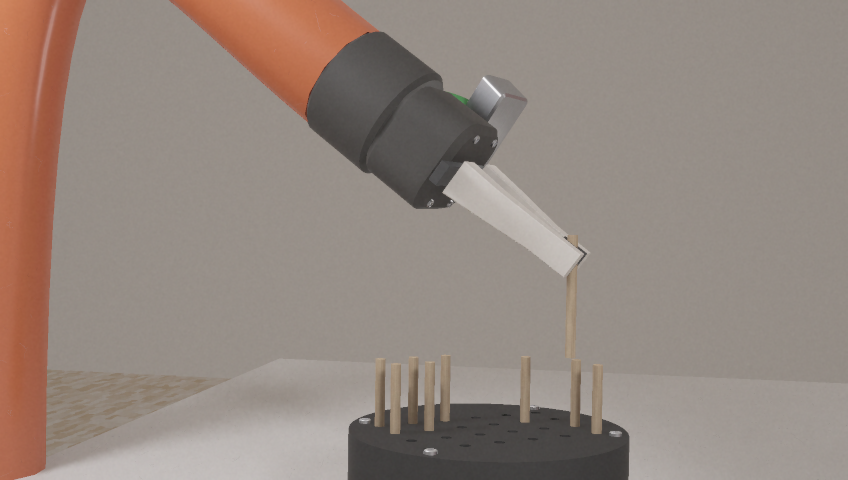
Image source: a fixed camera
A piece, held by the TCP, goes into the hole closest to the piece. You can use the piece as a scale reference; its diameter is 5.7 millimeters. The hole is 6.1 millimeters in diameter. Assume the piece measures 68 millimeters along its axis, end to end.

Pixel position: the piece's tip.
(570, 357)

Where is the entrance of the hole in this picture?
(565, 435)

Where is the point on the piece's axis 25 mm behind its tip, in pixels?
(571, 312)

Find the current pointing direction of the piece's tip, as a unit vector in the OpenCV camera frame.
[-0.02, 1.00, 0.03]

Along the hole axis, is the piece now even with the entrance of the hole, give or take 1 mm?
No

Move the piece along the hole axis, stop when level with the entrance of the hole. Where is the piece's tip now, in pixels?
(568, 435)

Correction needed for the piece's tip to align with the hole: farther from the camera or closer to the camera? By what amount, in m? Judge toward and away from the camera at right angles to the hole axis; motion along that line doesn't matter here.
Unclear from this view: probably between 0.0100 m closer and 0.0020 m farther. I'd look again from closer, or from another side.

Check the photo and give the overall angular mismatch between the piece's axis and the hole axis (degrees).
0
